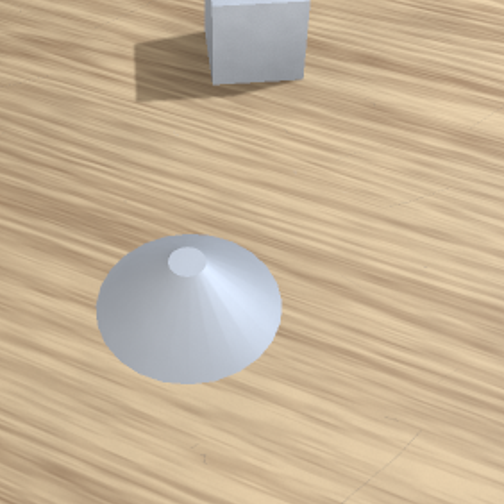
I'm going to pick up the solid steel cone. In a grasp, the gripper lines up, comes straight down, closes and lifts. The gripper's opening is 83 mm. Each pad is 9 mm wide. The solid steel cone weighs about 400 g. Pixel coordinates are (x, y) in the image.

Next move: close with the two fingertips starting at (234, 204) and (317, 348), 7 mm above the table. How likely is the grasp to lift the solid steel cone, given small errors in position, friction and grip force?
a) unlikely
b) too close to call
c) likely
a
